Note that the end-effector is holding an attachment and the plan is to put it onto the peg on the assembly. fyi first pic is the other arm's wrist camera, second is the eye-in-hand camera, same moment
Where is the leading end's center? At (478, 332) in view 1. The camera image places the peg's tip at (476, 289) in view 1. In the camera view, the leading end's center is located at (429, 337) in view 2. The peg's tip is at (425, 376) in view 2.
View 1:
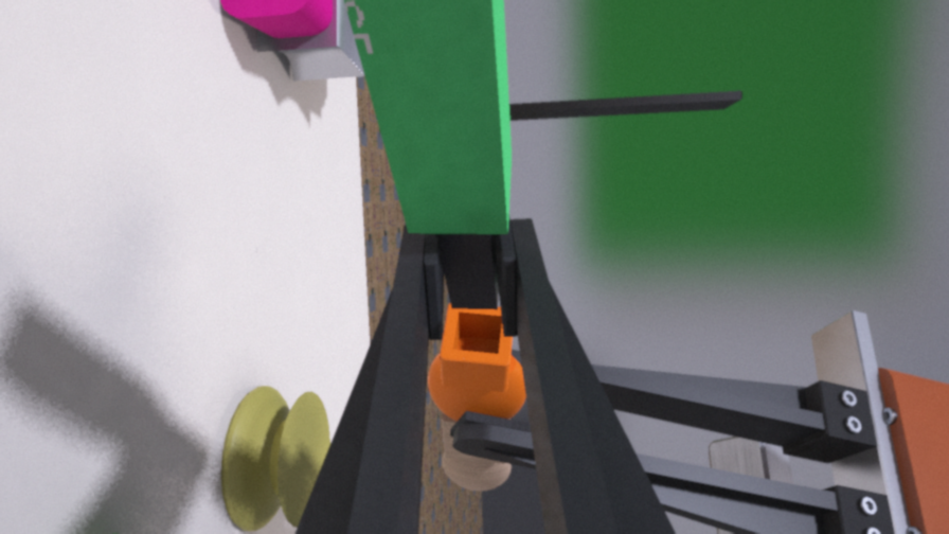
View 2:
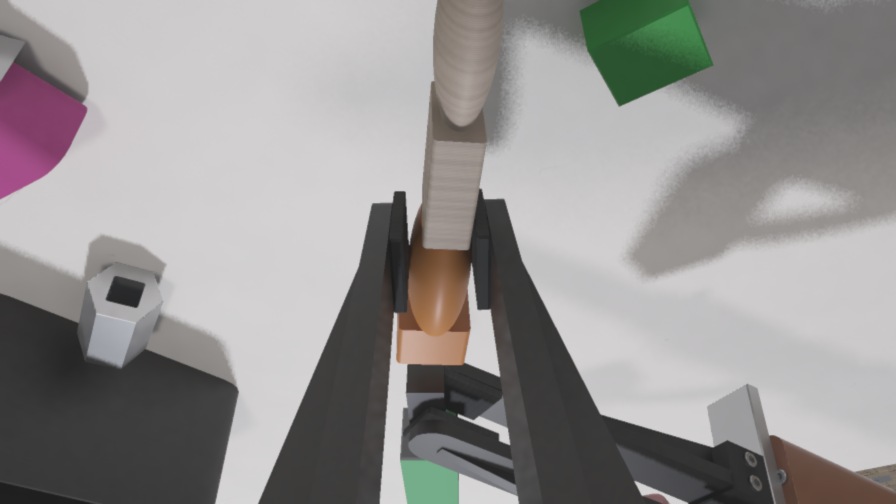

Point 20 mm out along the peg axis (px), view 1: (482, 332)
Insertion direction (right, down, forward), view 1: [-0.08, -0.53, -0.84]
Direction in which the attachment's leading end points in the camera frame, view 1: [0.00, -0.62, -0.79]
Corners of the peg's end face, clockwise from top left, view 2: (407, 360), (444, 360), (443, 393), (405, 393)
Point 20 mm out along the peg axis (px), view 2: (421, 331)
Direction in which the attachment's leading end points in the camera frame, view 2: [-0.09, 0.71, 0.70]
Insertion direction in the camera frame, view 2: [0.01, 0.66, 0.75]
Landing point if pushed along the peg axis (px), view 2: (432, 373)
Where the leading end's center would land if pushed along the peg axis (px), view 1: (472, 296)
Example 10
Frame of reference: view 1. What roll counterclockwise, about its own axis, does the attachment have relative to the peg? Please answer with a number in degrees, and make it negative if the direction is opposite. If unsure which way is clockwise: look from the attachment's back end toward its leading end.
2
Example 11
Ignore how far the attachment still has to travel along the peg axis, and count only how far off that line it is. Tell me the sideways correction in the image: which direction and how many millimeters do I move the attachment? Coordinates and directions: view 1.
Right, 1.0 mm
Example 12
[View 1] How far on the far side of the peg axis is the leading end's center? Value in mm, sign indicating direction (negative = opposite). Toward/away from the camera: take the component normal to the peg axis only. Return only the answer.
-1.6
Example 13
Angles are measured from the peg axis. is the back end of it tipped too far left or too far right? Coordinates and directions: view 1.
left
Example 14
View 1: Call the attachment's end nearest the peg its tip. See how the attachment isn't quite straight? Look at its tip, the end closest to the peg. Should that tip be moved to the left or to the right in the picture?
Left
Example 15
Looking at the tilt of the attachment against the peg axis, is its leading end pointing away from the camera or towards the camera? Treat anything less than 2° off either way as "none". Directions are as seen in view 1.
Away
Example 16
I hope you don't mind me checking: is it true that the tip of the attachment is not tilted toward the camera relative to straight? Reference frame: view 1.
Yes
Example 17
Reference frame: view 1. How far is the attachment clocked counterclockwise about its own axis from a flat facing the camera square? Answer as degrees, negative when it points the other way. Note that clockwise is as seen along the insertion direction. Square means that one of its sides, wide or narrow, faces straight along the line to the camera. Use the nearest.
6
